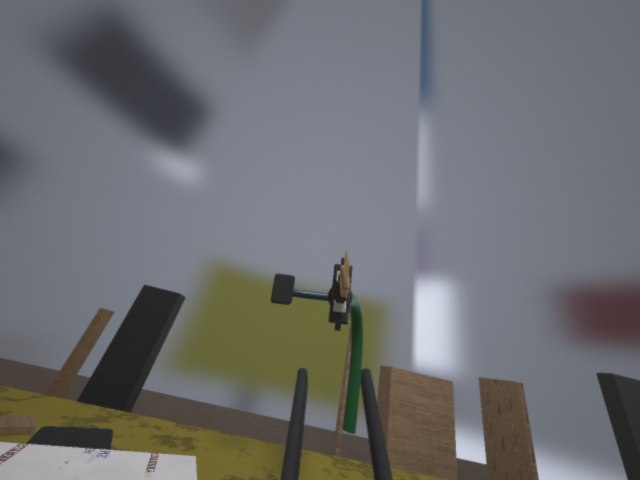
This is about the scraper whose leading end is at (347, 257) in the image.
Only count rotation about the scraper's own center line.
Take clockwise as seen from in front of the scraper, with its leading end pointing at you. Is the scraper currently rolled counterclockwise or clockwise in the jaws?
Counterclockwise
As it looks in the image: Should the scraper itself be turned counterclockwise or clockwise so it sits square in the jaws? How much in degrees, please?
10.6° clockwise
